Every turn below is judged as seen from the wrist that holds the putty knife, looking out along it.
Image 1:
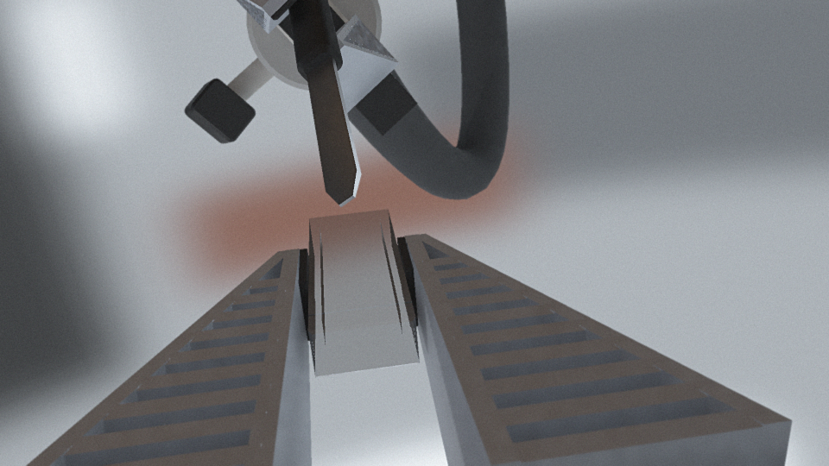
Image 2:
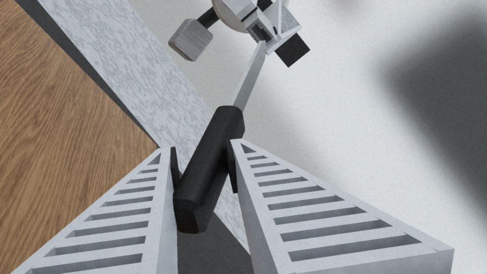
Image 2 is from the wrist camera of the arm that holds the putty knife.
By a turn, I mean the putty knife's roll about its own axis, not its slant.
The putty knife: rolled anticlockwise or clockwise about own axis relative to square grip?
Anticlockwise

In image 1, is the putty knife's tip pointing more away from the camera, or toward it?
Toward

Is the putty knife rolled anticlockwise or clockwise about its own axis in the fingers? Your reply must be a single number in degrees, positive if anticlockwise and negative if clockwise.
6.0
